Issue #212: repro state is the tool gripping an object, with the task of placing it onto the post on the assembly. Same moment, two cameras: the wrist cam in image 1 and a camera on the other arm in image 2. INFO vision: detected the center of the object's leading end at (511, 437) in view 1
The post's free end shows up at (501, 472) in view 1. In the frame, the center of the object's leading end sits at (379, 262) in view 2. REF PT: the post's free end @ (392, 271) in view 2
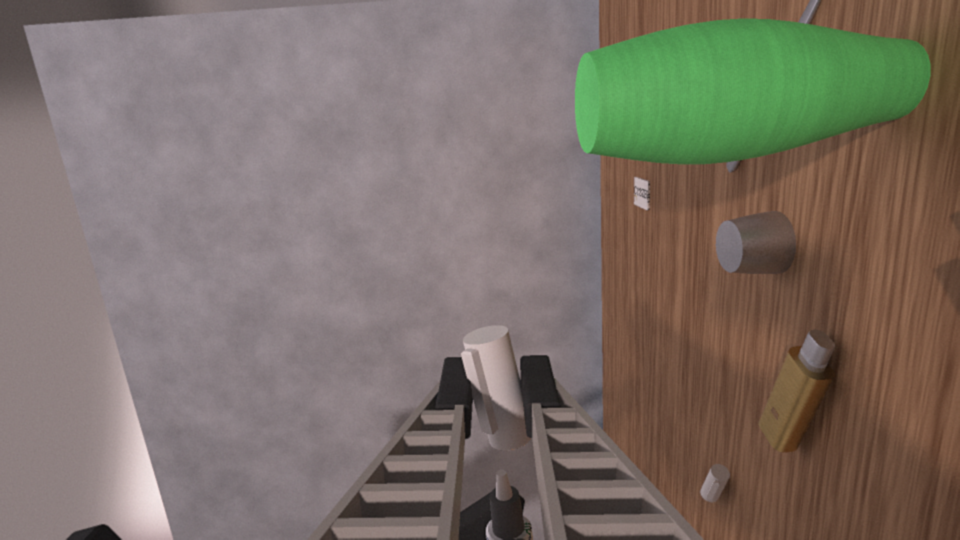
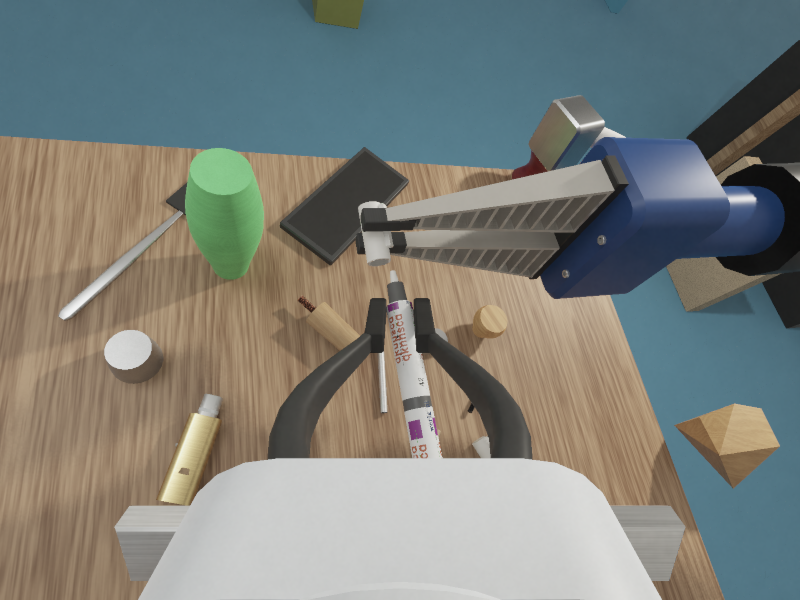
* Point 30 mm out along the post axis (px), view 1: (487, 365)
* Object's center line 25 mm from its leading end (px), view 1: (489, 350)
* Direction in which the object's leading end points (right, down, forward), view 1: [0.23, 0.95, 0.22]
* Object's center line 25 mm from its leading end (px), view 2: (371, 214)
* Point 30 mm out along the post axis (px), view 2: (382, 216)
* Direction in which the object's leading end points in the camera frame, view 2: [0.17, 0.96, -0.21]
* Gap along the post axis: 0.67 cm
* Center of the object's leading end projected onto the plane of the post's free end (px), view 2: (381, 275)
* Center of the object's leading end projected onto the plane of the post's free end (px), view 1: (514, 460)
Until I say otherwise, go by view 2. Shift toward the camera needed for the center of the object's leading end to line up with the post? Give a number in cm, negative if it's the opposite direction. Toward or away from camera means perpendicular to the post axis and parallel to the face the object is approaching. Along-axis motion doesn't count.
0.21
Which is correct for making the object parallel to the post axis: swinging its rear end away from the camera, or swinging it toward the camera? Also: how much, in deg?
Away, 6.7 degrees
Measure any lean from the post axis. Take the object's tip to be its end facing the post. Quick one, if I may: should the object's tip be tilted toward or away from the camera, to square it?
Toward
